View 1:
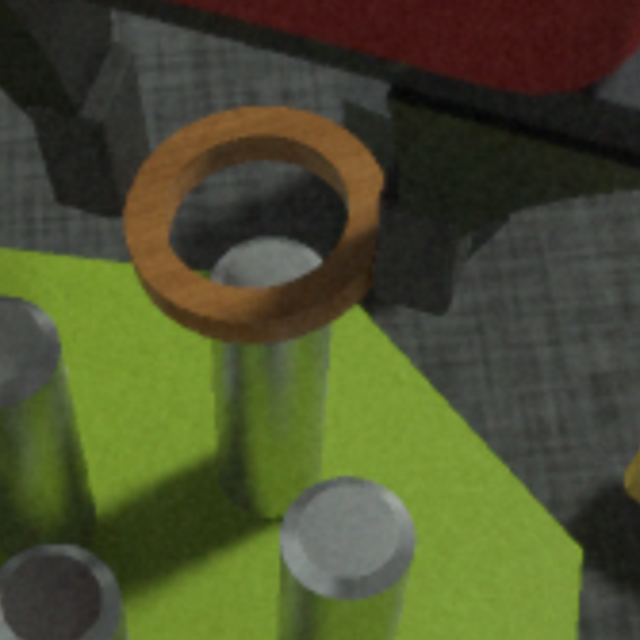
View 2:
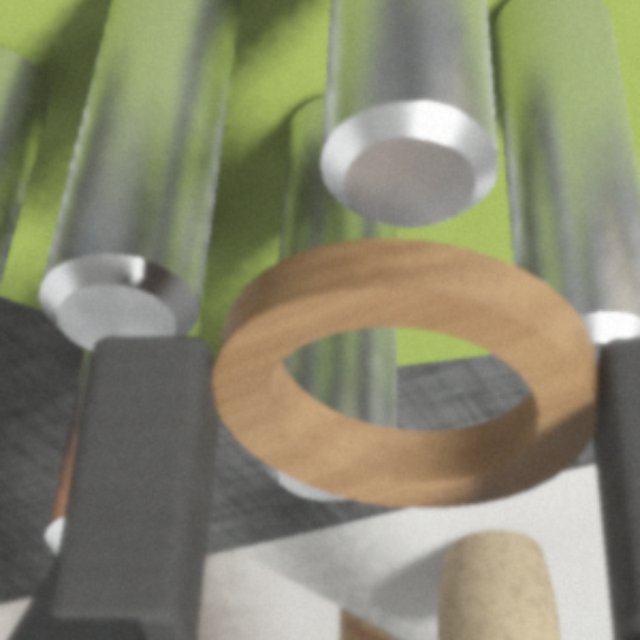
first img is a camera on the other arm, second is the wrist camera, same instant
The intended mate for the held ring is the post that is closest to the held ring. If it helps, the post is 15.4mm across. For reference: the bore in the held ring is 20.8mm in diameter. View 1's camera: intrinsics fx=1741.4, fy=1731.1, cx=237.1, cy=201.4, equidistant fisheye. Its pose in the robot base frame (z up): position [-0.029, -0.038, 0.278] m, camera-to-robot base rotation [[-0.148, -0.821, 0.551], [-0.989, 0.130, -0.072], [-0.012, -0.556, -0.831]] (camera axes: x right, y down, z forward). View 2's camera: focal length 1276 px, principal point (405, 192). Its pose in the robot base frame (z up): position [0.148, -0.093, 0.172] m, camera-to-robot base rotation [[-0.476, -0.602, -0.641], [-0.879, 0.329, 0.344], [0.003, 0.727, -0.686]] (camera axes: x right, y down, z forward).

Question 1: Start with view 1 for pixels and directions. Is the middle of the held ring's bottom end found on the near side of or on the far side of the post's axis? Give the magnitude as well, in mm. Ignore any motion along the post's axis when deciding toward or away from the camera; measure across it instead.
Near side, 3 mm
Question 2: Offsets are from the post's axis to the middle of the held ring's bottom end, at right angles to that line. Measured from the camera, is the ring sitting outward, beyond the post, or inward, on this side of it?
Inward
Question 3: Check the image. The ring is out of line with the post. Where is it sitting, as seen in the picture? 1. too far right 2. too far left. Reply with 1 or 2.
2
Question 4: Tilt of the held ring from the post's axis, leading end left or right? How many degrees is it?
Right, 5.2 degrees
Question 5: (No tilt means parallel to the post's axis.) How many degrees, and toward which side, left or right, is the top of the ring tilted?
5.2 degrees, left
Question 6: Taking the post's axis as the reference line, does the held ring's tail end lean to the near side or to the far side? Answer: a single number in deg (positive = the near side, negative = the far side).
-1.8
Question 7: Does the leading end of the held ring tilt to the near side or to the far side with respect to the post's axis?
Near side
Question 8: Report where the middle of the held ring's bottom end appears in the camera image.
(259, 234)
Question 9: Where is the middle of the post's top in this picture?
(271, 281)
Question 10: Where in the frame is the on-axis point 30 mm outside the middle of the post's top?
(272, 136)
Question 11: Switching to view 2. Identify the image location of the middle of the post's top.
(409, 183)
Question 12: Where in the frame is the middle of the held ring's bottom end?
(408, 358)
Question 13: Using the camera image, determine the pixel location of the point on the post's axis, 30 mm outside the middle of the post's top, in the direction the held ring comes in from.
(412, 496)
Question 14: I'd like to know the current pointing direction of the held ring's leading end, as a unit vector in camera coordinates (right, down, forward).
[0.09, -0.72, 0.68]
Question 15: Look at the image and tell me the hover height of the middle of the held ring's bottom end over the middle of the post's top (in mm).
16 mm
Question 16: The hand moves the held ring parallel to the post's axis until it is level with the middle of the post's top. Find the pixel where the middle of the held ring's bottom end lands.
(407, 211)
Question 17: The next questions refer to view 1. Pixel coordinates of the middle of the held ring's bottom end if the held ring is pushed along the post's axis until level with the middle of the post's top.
(259, 304)
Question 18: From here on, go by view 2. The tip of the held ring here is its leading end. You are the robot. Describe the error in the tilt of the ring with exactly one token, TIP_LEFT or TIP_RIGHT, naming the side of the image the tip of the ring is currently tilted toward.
TIP_RIGHT
